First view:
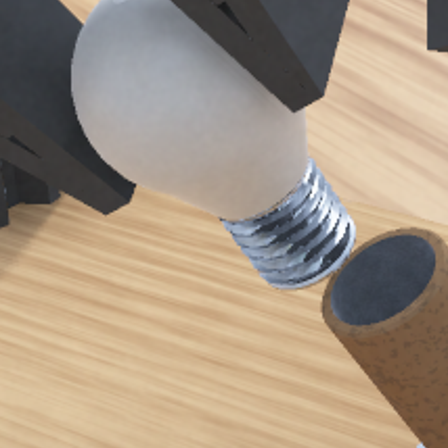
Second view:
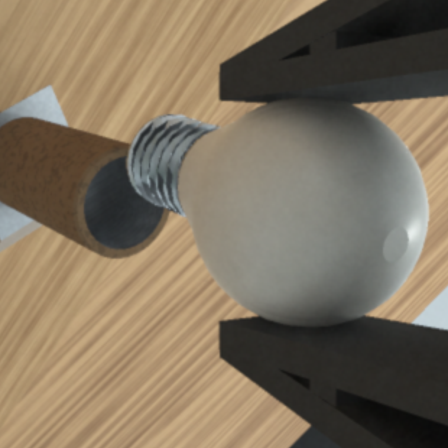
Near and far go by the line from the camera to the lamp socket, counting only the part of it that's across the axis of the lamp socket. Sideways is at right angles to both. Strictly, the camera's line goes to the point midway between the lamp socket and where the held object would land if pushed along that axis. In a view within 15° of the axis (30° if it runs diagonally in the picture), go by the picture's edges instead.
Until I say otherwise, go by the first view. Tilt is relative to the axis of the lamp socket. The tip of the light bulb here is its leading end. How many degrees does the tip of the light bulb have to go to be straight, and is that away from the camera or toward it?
2°, toward the camera

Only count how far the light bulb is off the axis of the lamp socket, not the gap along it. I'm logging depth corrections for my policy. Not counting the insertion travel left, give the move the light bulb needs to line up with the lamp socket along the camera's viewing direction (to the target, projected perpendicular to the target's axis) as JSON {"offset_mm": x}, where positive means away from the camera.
{"offset_mm": -5.7}

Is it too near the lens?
No

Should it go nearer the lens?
Yes

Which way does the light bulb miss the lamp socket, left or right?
left

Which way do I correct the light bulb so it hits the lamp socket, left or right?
right

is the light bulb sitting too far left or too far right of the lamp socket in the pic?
too far left

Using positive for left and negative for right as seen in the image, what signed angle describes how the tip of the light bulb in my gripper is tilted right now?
2°

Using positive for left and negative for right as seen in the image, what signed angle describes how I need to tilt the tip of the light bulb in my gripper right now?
-2°

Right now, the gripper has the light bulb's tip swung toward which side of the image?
Left
